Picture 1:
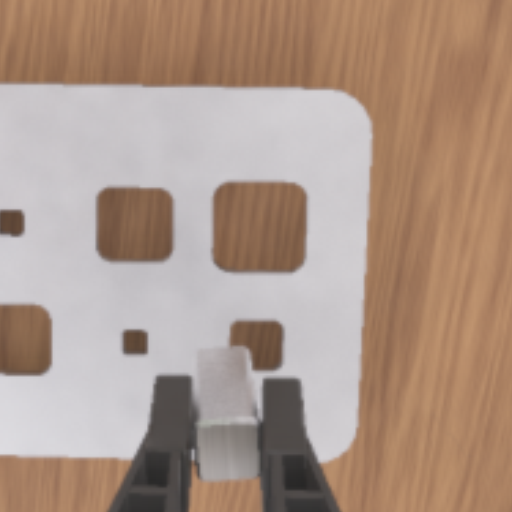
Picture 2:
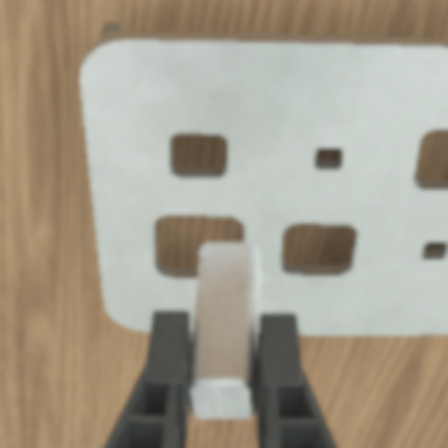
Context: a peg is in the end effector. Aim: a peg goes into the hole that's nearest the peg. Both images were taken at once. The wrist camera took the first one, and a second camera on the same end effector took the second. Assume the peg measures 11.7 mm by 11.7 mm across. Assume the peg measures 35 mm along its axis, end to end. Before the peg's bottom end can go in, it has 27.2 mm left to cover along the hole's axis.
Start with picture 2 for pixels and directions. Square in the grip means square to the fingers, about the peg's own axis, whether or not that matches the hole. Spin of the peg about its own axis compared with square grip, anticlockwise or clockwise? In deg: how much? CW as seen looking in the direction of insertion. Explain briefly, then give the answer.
Across its leading end, its midline runs from (206, 260) to (256, 259)
Square in the fingers, that would run from (206, 259) to (256, 261)
So it's rolled about 5° anticlockwise
=> anticlockwise, 5°

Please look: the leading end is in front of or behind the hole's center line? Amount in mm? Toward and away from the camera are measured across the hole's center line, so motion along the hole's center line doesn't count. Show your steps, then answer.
Picture 2: leading end at (231, 260), hole at (198, 156)
Picture 1: leading end at (223, 372), hole at (256, 345)
Let g be the gap along the axis, d the offset away from picture 2's camera, and s the offset to the right in picture 2
s ≈ 7.7 mm
In picture 2 it looks 20.6 mm out along the axis: 0.64 g + 0.77 d - 0.02 s = 20.6
In picture 1 it looks 5.2 mm out along the axis: 0.36 g - 0.93 d - 0.09 s = 5.2
Solving: g = 27.3 mm, d = 4.2 mm
=> behind, 4.2 mm

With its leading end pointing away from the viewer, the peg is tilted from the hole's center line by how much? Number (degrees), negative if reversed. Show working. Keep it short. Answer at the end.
If it were straight, the peg would be seen about 46° from end-on
It's seen about 47° from end-on
Its rear end leans 47 - 46 = 1° away from the viewer, so its leading end points toward the viewer
=> -1

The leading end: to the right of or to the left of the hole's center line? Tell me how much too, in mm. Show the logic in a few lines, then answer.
Leading end at (231, 260), hole at (198, 156)
Gap along the axis ≈ 27.2 mm
Pushed straight in, it lands at (232, 172)
Its miss has a component of 34.7 px to the right
Scale that way ≈ 4.51 px/mm
Offset = 34.7 / 4.51 = 7.7 mm
=> right, 7.7 mm
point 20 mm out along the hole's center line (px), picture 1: (258, 379)
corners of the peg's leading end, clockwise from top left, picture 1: (196, 351), (245, 347), (249, 393), (200, 397)
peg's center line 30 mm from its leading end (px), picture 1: (227, 438)
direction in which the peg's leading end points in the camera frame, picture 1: [-0.01, -0.19, 0.98]
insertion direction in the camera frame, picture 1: [0.03, -0.20, 0.98]
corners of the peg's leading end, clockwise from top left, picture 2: (204, 243), (255, 242), (257, 276), (208, 277)
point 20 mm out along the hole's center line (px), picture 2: (194, 218)
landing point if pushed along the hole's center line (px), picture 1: (224, 327)
